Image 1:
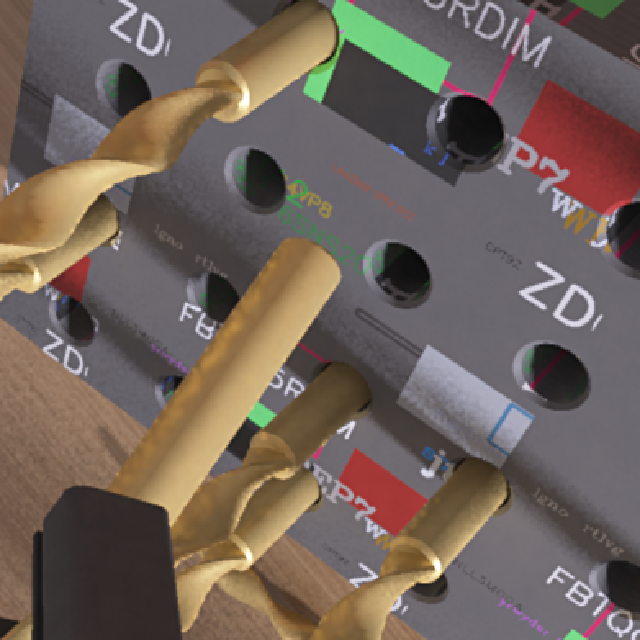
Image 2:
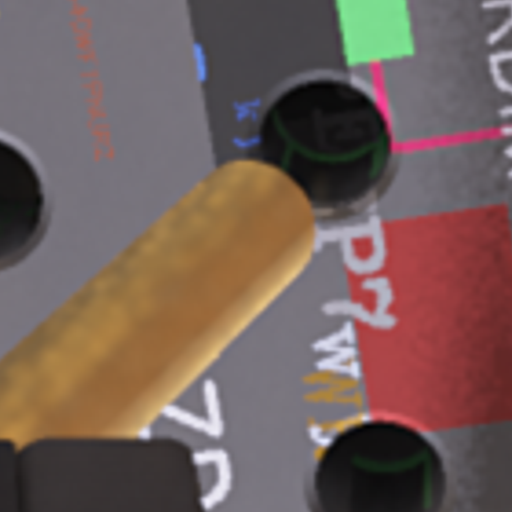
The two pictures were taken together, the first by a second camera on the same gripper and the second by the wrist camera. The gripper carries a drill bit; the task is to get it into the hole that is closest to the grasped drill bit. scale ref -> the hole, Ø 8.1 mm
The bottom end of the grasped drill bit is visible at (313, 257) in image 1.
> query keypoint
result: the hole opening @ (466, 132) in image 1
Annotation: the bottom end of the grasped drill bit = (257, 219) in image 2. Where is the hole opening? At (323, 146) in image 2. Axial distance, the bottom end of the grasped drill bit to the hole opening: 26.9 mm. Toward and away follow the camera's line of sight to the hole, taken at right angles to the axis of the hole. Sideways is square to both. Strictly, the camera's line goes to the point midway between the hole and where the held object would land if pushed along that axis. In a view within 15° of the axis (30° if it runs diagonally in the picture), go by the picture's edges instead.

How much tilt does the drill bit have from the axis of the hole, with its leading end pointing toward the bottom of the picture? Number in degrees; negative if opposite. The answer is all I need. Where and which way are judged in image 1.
-13
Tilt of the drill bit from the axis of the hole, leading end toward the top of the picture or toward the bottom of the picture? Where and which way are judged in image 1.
up
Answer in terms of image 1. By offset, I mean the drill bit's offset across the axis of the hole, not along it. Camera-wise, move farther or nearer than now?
Nearer
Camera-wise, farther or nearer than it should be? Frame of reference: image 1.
Farther
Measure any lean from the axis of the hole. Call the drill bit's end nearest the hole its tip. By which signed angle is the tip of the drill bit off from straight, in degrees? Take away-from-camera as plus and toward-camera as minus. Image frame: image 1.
-16°
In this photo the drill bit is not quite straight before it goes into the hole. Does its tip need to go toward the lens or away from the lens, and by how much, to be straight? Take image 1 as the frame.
Away from the lens, 16°
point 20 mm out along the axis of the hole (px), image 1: (368, 215)
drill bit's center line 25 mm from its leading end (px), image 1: (176, 452)
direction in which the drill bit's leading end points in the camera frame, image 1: [0.57, -0.78, 0.27]
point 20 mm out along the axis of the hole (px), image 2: (310, 209)
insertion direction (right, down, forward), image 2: [0.19, -0.21, 0.96]
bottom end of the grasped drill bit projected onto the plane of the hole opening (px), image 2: (282, 132)
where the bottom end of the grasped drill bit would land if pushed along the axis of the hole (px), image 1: (448, 143)
